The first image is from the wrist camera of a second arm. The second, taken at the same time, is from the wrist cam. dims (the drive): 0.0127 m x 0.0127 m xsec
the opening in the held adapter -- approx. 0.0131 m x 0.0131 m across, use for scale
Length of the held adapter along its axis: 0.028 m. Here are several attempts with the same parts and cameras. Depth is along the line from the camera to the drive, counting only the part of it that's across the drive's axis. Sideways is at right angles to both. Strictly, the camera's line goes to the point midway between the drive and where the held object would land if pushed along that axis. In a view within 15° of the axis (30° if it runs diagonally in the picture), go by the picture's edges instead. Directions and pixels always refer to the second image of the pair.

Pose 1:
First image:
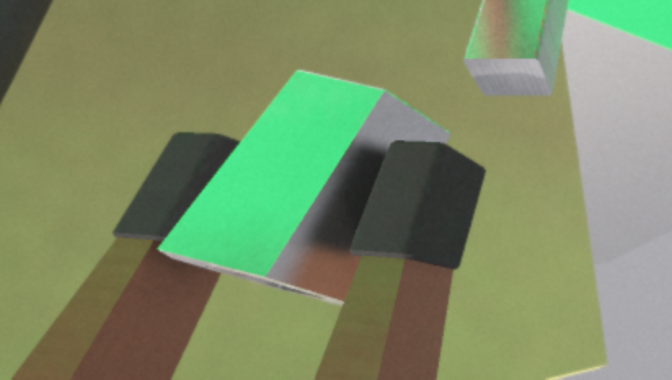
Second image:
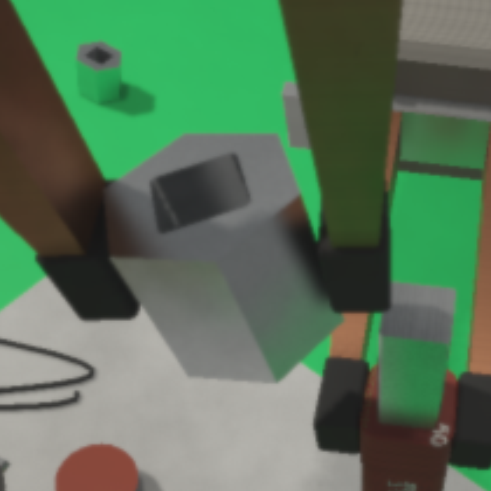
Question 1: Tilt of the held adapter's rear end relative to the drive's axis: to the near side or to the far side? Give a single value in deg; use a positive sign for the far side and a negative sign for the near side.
+2
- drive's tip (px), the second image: x=418, y=311
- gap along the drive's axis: 3.1 mm

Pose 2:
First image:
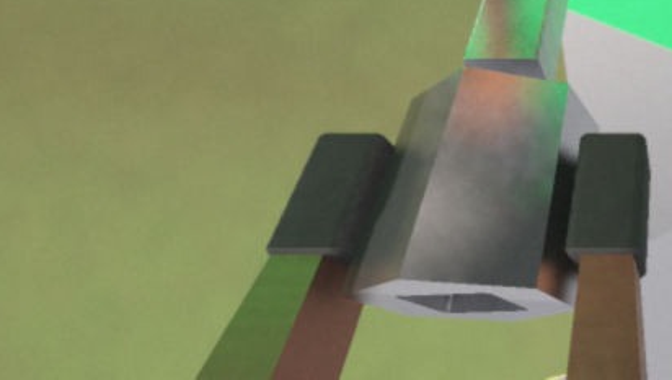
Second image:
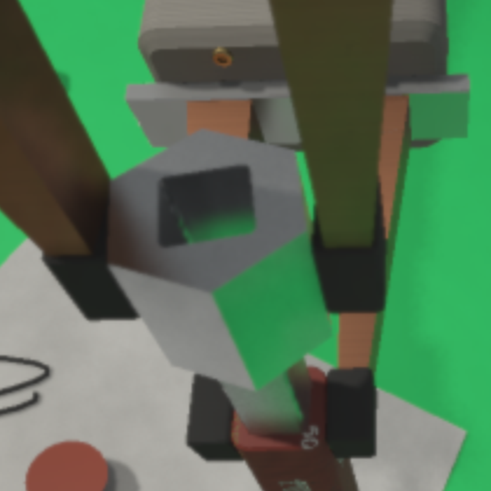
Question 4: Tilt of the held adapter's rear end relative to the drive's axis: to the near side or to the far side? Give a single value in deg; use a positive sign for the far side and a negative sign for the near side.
0
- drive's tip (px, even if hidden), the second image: x=249, y=333
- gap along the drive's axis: 6.5 mm

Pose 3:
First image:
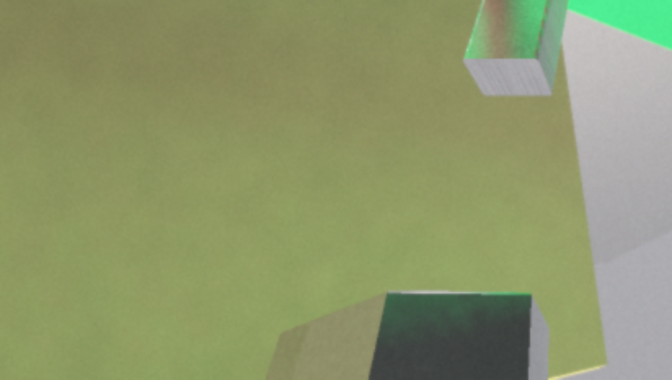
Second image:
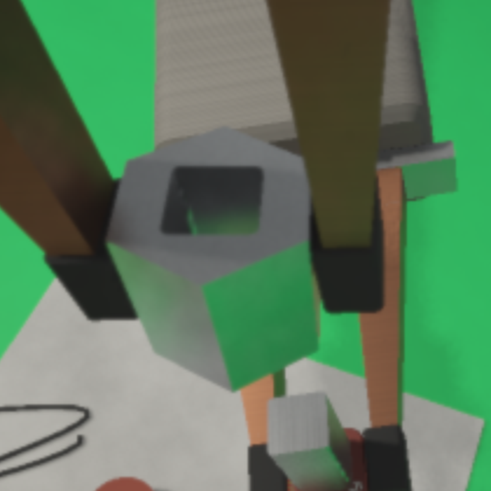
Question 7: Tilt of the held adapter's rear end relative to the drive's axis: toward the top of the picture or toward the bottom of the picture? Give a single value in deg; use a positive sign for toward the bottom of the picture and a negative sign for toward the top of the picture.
-6
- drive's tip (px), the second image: x=297, y=422
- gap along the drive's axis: 37.7 mm

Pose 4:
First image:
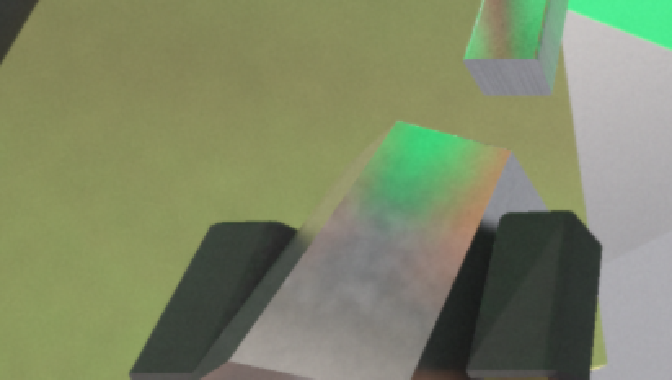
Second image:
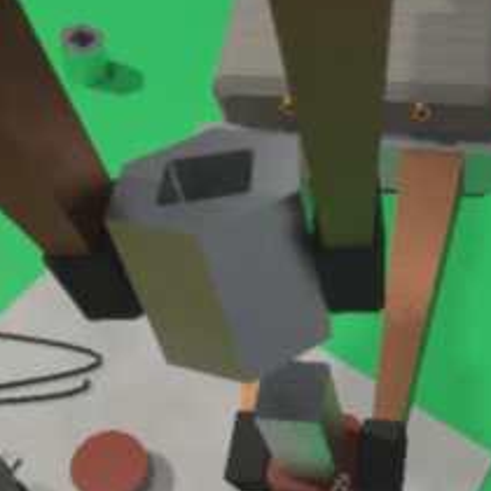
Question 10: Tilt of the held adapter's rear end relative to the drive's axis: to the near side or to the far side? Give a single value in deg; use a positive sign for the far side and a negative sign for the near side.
+16
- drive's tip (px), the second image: x=291, y=389
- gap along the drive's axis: 20.2 mm

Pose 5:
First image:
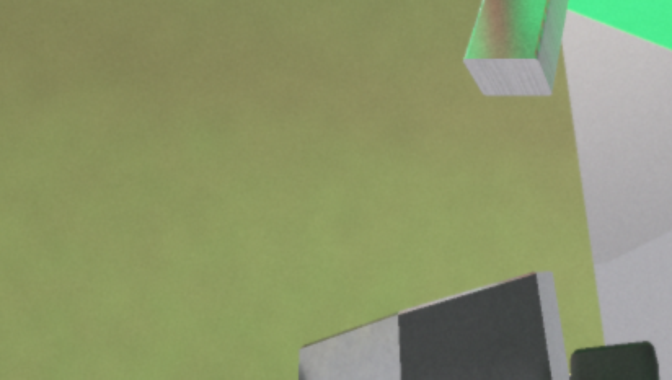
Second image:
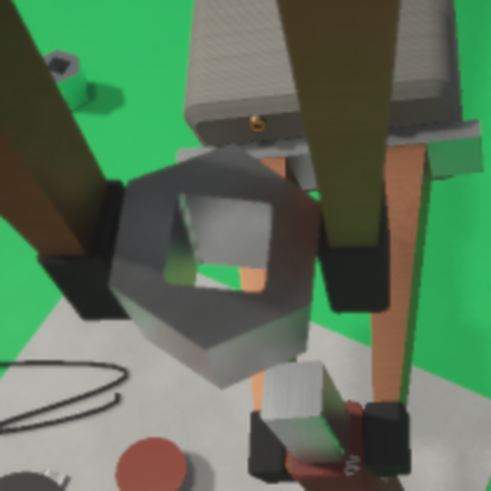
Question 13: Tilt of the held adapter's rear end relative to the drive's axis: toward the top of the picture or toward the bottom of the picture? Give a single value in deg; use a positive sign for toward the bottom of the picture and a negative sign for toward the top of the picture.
+12
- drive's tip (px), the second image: x=292, y=389
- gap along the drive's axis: 34.5 mm

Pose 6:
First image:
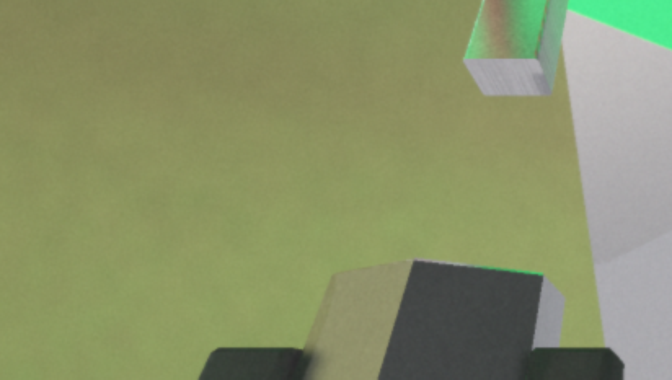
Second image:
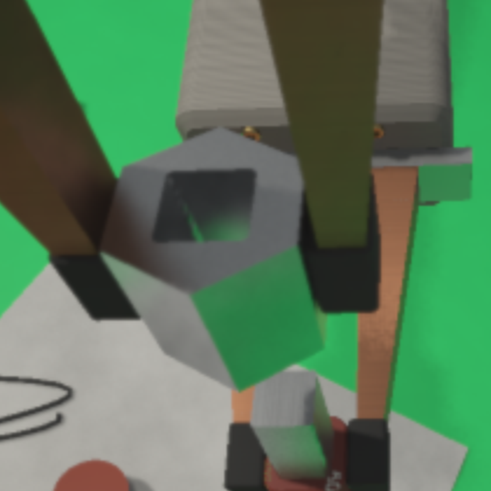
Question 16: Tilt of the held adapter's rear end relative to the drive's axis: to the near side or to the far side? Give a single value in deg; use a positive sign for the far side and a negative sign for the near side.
0
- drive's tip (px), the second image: x=284, y=397
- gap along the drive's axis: 32.2 mm
